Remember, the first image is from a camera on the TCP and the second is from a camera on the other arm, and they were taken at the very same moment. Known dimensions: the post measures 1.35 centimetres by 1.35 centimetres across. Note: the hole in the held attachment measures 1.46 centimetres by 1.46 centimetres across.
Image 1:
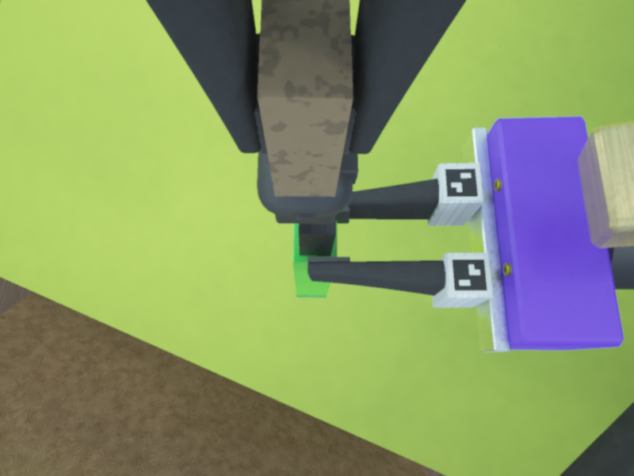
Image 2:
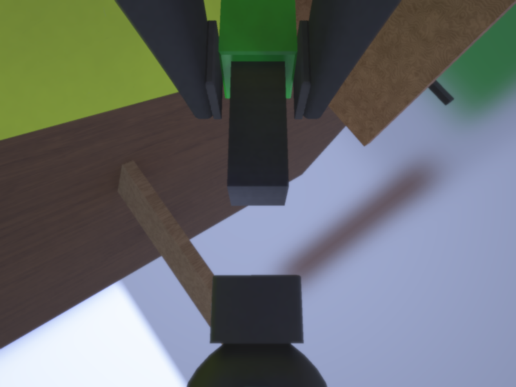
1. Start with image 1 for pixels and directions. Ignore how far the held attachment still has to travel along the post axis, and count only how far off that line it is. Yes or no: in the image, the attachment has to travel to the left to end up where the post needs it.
No
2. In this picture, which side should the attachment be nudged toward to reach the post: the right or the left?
It should be nudged toward the right.
